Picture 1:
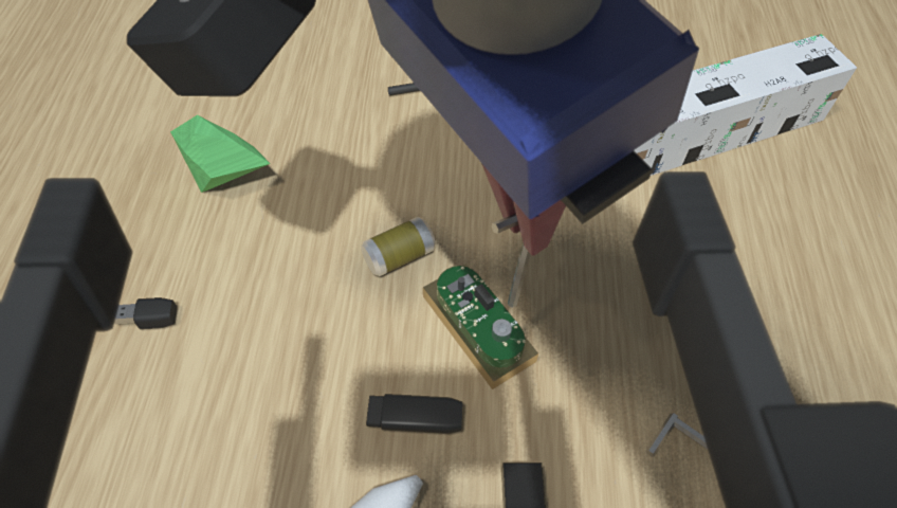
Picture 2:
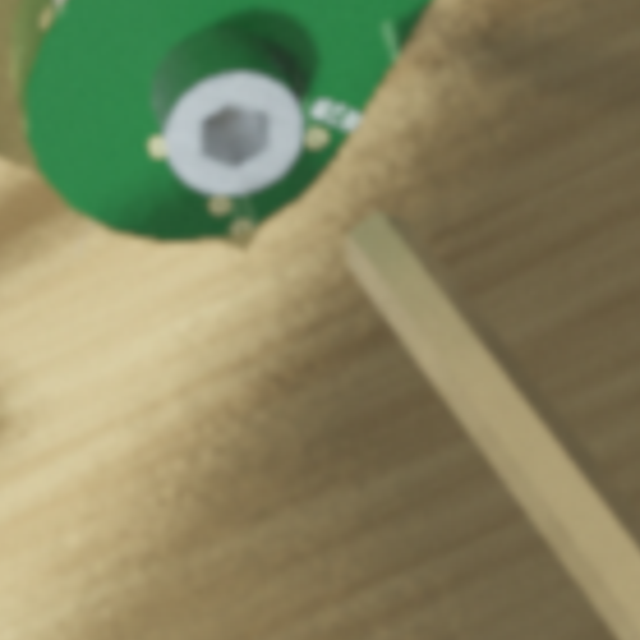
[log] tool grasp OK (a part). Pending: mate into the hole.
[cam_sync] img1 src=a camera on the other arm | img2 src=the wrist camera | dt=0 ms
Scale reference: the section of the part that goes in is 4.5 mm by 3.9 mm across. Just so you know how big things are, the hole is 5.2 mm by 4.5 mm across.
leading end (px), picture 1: [512, 304]
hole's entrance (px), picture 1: [502, 327]
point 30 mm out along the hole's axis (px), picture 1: [507, 294]
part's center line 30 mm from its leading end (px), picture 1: [523, 260]
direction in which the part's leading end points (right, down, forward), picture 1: [-0.10, 0.68, 0.73]
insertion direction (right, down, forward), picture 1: [-0.02, 0.56, 0.83]
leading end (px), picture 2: [376, 239]
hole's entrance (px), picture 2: [234, 134]
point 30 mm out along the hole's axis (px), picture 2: [331, 411]
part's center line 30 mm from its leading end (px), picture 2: [602, 540]
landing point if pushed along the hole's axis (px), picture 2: [333, 136]
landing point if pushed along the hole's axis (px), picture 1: [509, 317]

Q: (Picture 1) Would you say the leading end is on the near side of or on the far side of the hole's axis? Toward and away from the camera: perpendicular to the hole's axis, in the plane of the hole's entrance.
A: far side

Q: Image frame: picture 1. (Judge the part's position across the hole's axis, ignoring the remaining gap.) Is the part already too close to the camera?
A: No

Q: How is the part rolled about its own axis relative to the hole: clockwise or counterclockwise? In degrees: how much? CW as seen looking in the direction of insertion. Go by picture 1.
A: 0.0°

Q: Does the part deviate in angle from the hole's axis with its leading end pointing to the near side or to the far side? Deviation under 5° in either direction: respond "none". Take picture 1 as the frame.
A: near side

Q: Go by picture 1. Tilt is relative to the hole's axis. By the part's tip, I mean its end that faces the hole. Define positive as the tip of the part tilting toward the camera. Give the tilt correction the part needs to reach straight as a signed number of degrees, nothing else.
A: -9.4

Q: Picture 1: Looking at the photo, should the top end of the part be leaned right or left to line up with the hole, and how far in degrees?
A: Left, 2.6°

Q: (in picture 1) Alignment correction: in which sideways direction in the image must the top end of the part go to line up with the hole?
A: Left
